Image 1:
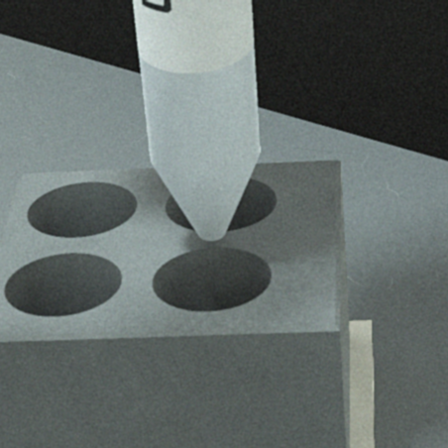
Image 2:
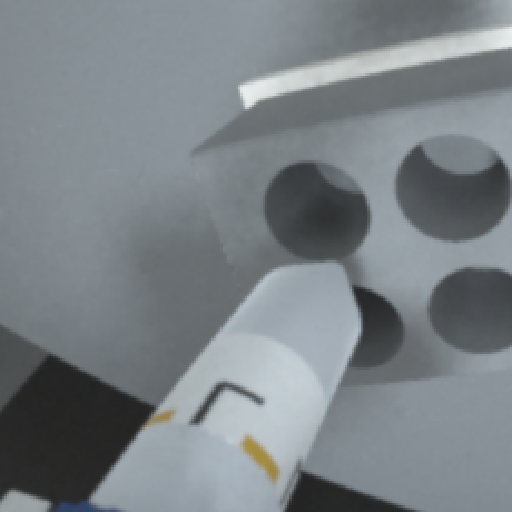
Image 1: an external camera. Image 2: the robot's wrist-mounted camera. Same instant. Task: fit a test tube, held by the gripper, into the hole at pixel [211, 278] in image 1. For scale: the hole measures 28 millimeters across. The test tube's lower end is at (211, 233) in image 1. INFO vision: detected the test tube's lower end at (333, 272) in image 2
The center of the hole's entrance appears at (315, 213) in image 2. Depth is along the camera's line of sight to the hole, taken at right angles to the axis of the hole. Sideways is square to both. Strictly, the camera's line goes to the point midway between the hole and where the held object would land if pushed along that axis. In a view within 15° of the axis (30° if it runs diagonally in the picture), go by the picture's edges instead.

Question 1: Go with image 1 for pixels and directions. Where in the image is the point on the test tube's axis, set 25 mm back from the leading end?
(204, 145)

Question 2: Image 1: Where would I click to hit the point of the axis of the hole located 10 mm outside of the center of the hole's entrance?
(208, 241)

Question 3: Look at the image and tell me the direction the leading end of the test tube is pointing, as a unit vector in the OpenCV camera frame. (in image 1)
[0.08, 0.79, 0.60]

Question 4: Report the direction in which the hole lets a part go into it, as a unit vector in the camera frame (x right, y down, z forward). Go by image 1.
[0.09, 0.84, 0.53]

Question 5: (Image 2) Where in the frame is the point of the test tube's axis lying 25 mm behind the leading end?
(302, 321)

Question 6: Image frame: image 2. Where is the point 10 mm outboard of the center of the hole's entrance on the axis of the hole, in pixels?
(304, 231)

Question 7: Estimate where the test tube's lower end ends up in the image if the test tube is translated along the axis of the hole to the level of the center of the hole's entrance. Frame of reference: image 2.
(336, 267)

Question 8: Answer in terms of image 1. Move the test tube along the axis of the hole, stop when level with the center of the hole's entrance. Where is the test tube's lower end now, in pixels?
(212, 244)

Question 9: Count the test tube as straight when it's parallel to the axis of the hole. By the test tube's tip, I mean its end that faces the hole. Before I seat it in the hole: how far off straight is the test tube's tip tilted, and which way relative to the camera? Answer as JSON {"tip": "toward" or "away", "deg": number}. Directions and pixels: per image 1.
{"tip": "away", "deg": 5}

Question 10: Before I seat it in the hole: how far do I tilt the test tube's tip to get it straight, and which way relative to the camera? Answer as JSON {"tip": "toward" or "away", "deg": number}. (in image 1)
{"tip": "toward", "deg": 5}

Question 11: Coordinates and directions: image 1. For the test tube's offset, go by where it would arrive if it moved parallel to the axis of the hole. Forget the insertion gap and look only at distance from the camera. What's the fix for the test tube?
Move it toward the camera.

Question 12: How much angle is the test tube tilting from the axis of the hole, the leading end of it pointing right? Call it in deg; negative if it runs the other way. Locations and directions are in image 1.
-1

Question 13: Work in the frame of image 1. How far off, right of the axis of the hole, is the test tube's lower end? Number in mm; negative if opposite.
+1.1

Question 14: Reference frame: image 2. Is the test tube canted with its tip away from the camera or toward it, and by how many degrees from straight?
Tip away from the camera, 3°

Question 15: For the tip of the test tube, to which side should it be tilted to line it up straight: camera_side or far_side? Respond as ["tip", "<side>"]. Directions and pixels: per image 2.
["tip", "camera_side"]
